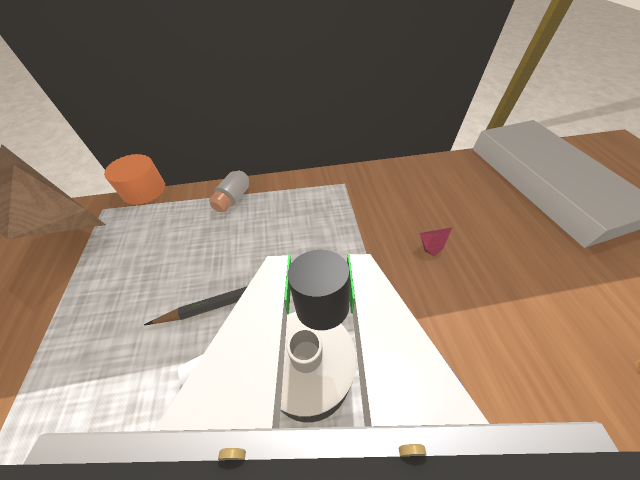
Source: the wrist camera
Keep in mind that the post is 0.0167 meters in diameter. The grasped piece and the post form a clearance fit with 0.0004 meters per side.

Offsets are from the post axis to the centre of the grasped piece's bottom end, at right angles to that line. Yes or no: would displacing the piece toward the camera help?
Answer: Yes
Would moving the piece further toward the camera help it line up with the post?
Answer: Yes
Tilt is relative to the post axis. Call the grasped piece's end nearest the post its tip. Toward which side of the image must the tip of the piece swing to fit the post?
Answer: Left
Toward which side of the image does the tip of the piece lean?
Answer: Right
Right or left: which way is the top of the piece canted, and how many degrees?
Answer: Left, 2.9 degrees
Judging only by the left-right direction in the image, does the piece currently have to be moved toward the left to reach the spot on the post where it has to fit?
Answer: Yes
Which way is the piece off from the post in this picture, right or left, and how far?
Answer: Right, 8.9 mm
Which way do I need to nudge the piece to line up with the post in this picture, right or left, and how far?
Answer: Left, 8.9 mm
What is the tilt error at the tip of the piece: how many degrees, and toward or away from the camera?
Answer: 10.7° toward the camera
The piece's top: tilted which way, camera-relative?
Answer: Away from the camera.
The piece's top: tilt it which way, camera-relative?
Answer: Toward the camera.
